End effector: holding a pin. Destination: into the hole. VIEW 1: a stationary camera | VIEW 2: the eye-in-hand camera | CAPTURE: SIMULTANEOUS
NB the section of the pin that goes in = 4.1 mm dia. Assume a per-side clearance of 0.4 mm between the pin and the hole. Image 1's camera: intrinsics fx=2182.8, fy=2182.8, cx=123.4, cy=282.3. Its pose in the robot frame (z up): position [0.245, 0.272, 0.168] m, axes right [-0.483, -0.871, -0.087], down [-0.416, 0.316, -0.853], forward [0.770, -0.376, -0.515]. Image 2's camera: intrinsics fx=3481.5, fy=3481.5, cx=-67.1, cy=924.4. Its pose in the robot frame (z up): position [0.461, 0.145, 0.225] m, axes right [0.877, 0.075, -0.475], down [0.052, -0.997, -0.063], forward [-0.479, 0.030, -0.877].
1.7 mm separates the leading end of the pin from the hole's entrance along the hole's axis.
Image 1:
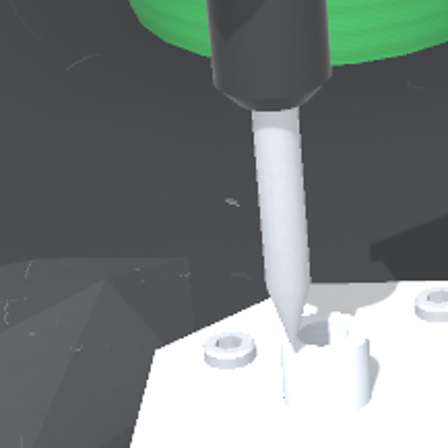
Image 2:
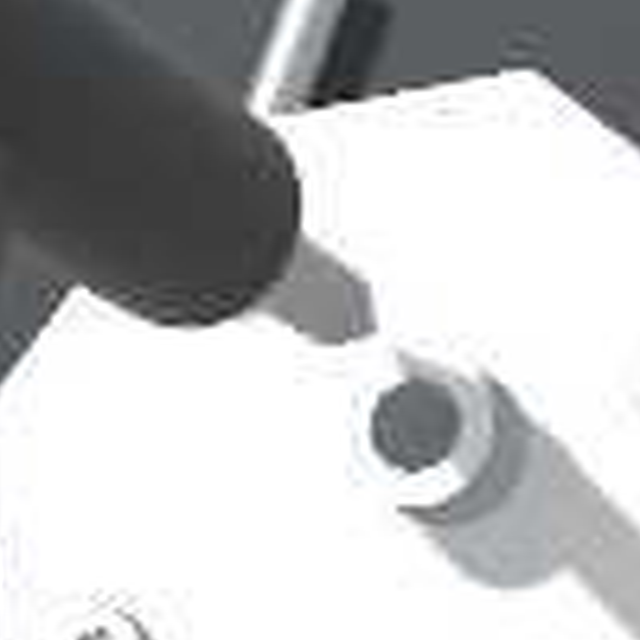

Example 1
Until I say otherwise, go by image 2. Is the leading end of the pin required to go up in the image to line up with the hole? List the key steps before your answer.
Tip at (370, 330), hole at (414, 425)
Gap along the axis ≈ 1.7 mm
Pushed straight in, it lands at (380, 336)
Its miss has a component of 91.8 px up in the image
Scale that way ≈ 18.9 px/mm
Offset = 91.8 / 18.9 = 4.9 mm
Answer: no
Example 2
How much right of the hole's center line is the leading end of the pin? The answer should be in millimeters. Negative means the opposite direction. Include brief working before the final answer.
Tip at (370, 330), hole at (414, 425)
Gap along the axis ≈ 1.7 mm
Pushed straight in, it lands at (380, 336)
Its miss has a component of 33.3 px left
Scale that way ≈ 18.46 px/mm
Offset = 33.3 / 18.46 = 1.8 mm
Answer: -1.8
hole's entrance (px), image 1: (323, 333)
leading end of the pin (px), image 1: (292, 342)
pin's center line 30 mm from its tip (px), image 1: (269, 42)
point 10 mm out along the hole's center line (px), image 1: (316, 240)
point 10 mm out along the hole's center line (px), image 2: (356, 391)
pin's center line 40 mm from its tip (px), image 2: (83, 144)
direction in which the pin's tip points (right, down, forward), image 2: [0.41, 0.04, 0.91]
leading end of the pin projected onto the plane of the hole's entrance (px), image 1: (294, 357)
